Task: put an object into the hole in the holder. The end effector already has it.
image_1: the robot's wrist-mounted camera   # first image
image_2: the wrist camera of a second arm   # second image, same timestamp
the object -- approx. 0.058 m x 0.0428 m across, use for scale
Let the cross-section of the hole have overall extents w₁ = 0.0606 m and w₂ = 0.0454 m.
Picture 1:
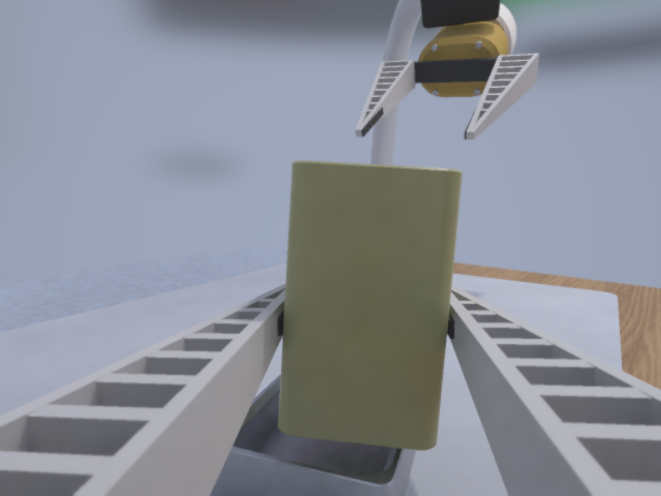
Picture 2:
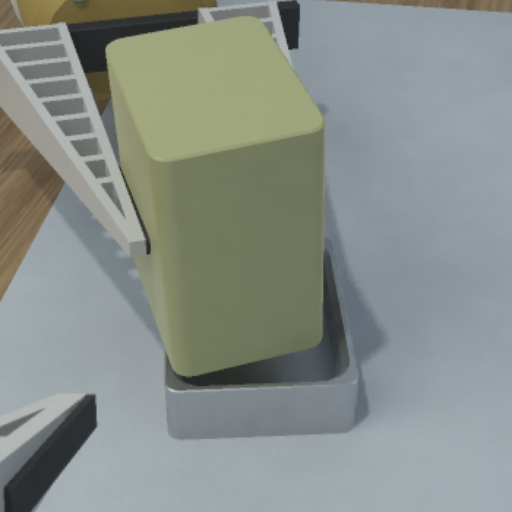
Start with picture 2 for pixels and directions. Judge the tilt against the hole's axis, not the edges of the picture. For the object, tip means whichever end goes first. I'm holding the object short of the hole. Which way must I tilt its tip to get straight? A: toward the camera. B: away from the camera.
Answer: A
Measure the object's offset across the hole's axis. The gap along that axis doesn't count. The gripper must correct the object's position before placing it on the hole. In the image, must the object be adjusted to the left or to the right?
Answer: To the right
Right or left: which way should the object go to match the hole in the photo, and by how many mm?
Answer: Right, 9 mm
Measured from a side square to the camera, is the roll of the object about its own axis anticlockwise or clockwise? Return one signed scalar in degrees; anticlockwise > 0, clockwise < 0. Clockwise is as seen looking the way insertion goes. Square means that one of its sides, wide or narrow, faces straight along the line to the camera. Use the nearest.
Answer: 13
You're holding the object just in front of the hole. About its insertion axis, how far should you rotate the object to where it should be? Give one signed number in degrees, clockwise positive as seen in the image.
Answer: +13°
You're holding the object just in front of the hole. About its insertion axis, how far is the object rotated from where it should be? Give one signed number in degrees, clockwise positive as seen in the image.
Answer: -13°
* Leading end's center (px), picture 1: (358, 395)
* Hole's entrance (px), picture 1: (332, 403)
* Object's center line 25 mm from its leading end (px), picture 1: (364, 320)
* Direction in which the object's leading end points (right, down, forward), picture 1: [-0.06, 0.99, 0.11]
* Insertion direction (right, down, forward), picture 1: [-0.01, 0.99, 0.15]
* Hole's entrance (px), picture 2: (255, 307)
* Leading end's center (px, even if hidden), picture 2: (223, 295)
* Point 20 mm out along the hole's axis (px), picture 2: (255, 252)
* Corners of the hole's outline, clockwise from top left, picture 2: (176, 248), (321, 243), (345, 375), (178, 381)
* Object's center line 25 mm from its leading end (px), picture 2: (219, 227)
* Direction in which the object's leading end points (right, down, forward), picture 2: [0.04, 0.73, 0.68]
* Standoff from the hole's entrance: 5 mm
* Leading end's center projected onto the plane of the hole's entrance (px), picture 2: (224, 307)
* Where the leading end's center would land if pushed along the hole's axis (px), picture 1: (358, 409)
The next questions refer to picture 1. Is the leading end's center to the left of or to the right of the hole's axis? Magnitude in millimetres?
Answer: 8 mm right
